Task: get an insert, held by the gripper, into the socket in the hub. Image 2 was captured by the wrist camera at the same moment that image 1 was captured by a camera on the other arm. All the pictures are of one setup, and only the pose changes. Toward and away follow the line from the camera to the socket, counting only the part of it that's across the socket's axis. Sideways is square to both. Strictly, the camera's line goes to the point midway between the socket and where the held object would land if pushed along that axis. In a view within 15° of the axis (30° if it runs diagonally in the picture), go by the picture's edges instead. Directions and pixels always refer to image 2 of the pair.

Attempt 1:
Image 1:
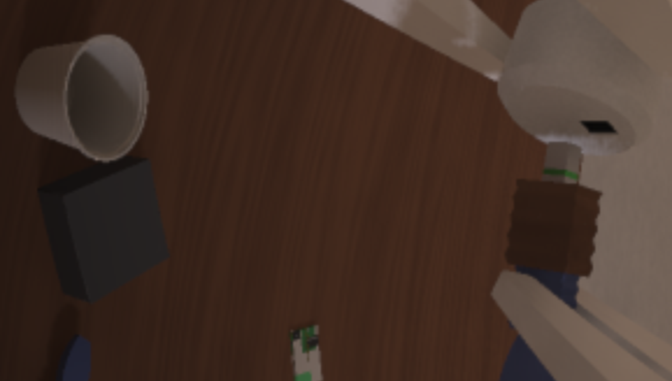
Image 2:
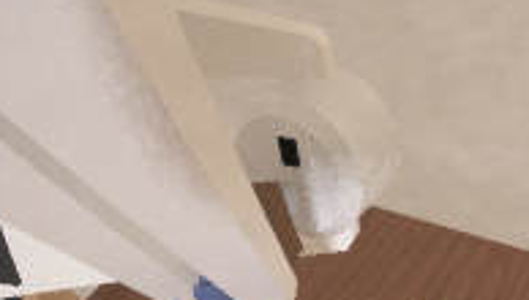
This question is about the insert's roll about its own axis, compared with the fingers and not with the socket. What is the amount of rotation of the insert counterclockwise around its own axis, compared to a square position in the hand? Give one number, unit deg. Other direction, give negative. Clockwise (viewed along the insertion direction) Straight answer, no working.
0

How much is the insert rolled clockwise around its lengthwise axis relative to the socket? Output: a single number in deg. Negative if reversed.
-6

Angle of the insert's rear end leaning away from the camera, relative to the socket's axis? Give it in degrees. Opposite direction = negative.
-9
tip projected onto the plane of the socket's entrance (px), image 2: [296, 184]
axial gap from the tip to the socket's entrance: 3.1 mm

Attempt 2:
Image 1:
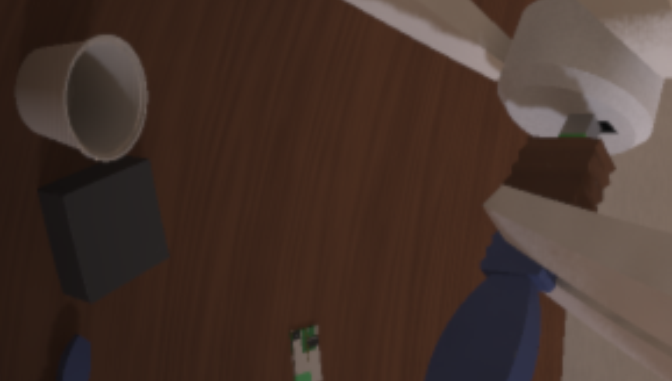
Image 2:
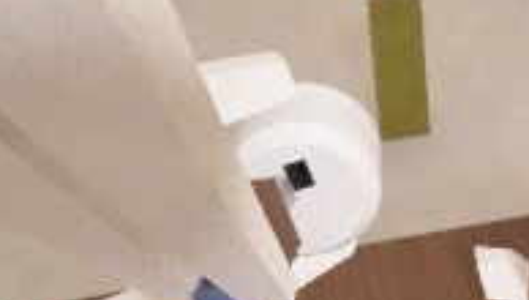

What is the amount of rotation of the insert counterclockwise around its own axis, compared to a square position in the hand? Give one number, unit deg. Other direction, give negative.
0

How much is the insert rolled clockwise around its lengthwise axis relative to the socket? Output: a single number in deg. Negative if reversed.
1

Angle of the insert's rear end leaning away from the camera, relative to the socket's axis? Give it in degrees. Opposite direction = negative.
6
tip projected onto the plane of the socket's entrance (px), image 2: [283, 184]
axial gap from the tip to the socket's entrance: 0.6 mm

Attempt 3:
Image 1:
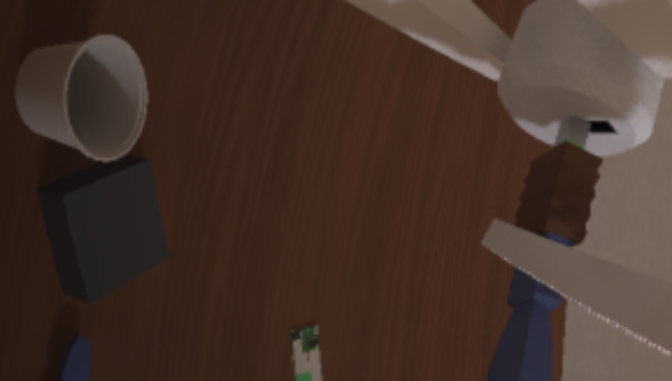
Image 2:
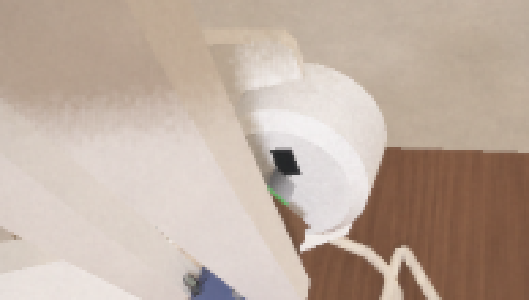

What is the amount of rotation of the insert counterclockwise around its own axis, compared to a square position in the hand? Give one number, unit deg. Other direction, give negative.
29

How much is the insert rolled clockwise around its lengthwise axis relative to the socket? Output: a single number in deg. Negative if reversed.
-32

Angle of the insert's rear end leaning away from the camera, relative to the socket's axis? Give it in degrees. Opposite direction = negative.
0
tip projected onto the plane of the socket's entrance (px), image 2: [280, 178]
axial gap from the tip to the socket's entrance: 0.4 mm

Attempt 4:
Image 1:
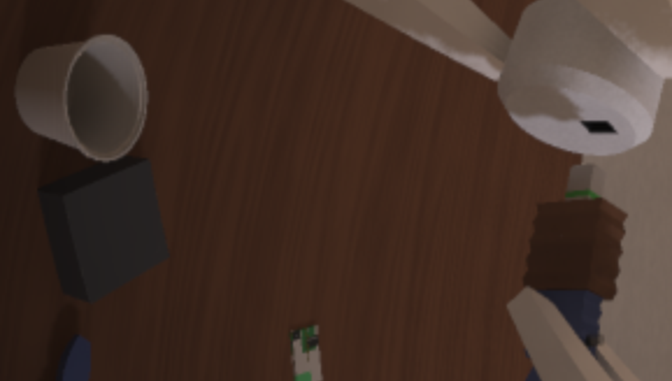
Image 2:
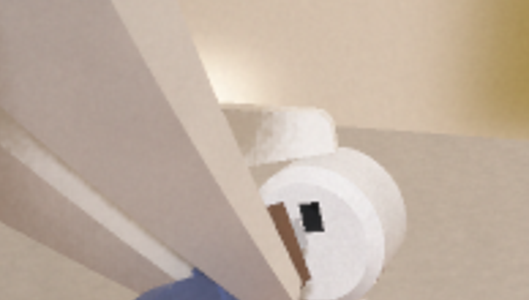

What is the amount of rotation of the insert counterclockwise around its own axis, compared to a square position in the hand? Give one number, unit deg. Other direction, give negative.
10

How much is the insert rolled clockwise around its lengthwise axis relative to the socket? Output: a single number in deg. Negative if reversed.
-10

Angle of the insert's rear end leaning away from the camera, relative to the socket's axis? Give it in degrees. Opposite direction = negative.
-3
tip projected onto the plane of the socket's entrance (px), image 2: [312, 218]
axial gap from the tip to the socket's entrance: 7.7 mm
